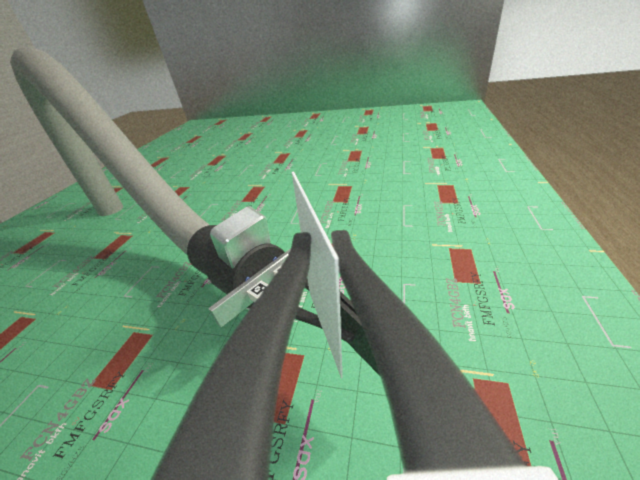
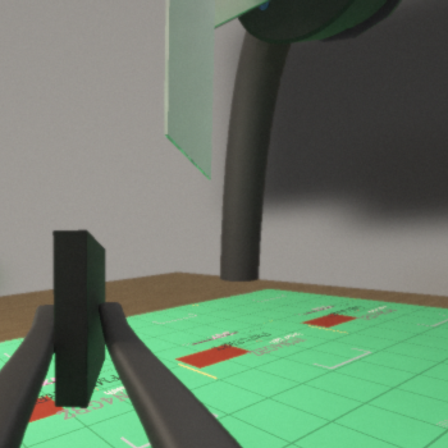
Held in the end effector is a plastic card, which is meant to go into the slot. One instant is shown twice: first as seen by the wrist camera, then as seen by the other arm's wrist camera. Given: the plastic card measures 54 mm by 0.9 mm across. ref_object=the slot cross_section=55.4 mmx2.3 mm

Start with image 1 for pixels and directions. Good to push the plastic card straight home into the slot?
Not yet. Turn the plastic card 22 degrees counterclockwise, as seen from its rear end. Shift the plastic card 21 mm right and 25 mm farther from the camera. Then slide it straight in.
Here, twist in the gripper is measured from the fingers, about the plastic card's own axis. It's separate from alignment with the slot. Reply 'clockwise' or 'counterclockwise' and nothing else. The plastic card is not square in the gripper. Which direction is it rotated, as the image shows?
counterclockwise
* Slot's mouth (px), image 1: (359, 316)
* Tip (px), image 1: (324, 331)
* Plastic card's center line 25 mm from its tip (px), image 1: (321, 305)
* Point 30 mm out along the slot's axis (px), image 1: (361, 288)
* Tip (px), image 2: (192, 161)
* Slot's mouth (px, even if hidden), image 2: (85, 242)
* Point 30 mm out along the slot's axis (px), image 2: (85, 145)
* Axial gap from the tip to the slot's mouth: 24 mm
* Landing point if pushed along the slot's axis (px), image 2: (190, 241)
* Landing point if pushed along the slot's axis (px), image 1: (326, 351)
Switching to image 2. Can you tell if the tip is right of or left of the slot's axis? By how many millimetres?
33 mm right
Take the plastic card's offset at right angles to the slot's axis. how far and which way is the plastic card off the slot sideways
33 mm right
